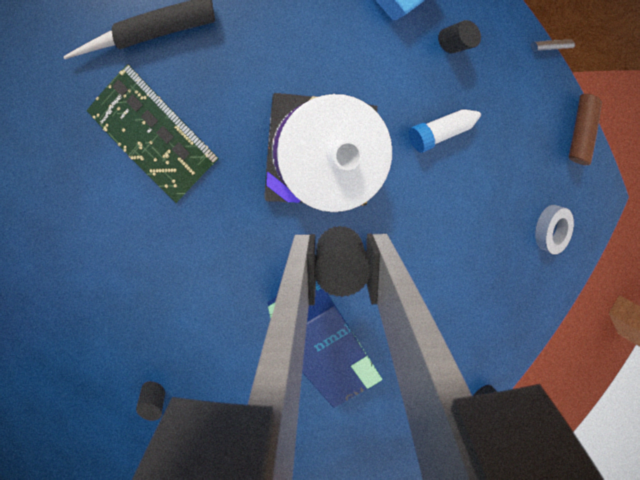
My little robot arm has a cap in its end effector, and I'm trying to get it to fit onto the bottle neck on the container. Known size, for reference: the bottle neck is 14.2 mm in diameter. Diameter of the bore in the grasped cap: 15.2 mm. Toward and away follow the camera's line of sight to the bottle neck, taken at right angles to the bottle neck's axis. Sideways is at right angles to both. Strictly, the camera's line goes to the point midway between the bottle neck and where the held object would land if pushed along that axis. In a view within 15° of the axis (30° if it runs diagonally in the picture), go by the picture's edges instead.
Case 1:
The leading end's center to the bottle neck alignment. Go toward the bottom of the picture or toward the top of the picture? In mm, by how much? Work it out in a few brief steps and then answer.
Leading end at [339, 248], bottle neck at [347, 155]
Gap along the axis ≈ 18.9 mm
Pushed straight on, it lands at [328, 235]
Its miss has a component of 79.5 px toward the bottom of the picture
Scale that way ≈ 2.15 px/mm
Offset = 79.5 / 2.15 = 37.0 mm
Answer: 37.0 mm up

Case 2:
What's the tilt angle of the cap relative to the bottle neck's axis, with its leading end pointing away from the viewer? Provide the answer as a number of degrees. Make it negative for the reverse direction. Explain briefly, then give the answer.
Leading end at [339, 248]
20 mm back along its center line: [341, 267]
If it were straight, that would be at [355, 265]
The difference has a component of 10.2 px toward the viewer
At about 2.41 px/mm, that's 10.2 / 2.41 = 4.2 mm
Its back end leans asin(4.2 / 20) = 12° that way, so its leading end points away from the viewer
Answer: 12

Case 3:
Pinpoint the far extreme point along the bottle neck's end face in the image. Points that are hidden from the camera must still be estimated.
[360, 163]

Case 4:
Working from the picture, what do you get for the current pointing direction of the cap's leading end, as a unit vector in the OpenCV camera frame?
[0.00, -0.31, 0.95]

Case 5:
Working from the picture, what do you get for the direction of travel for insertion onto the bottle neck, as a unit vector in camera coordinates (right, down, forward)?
[-0.26, -0.29, 0.92]

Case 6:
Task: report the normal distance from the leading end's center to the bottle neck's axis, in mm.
38.9
